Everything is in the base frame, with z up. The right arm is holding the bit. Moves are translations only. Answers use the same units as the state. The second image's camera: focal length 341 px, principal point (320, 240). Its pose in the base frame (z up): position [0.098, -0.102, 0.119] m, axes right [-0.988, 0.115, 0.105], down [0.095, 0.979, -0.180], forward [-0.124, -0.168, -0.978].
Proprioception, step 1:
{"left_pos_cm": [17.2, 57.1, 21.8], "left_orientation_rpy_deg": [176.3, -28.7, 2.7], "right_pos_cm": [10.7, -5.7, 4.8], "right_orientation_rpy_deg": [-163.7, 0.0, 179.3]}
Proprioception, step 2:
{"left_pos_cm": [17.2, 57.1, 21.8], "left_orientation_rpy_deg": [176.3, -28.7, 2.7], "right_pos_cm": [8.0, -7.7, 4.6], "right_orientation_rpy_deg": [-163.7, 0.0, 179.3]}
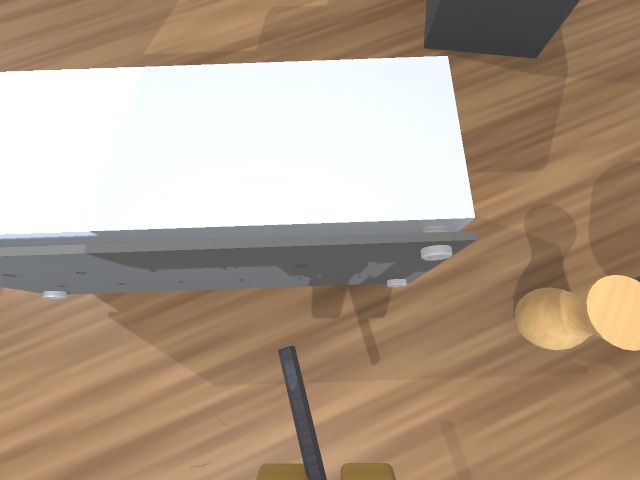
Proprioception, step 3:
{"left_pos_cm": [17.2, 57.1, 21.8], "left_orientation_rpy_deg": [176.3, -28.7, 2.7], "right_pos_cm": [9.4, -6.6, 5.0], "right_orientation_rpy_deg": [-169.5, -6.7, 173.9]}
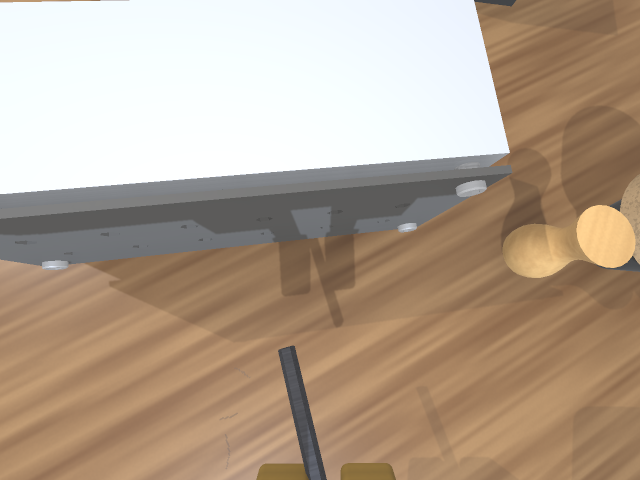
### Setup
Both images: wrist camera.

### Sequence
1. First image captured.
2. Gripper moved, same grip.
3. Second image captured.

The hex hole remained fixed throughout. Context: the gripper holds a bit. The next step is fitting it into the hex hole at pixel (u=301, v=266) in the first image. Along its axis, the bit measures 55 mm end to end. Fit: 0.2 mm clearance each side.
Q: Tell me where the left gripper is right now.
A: [17.2, 57.1, 21.8]
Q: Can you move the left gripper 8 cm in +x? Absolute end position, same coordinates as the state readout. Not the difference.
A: [25.2, 57.1, 21.8]
